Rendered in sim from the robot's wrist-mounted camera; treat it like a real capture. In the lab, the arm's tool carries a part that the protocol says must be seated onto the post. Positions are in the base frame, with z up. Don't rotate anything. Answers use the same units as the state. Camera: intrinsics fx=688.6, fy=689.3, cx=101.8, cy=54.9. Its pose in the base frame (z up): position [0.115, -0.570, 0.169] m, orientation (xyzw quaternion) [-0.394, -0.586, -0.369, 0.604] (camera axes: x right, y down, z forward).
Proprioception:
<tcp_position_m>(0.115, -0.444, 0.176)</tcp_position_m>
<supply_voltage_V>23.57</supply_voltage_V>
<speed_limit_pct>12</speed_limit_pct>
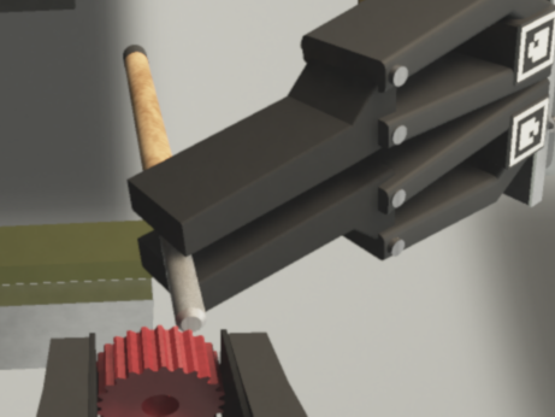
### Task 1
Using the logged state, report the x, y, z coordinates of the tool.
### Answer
(0.115, -0.444, 0.176)
